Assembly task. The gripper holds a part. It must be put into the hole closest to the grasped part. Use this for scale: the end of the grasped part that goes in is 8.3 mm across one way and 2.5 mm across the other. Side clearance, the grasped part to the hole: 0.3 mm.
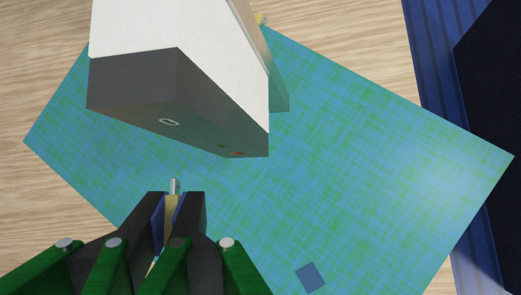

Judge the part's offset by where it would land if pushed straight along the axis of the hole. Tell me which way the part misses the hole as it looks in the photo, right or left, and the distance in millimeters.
Right, 3.5 millimeters
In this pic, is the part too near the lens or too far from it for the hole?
Too far
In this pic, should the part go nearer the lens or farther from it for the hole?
Nearer
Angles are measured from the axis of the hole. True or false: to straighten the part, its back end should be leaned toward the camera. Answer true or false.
false
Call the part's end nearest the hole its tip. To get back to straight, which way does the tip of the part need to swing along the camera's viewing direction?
Toward the camera
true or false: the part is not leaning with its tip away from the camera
false
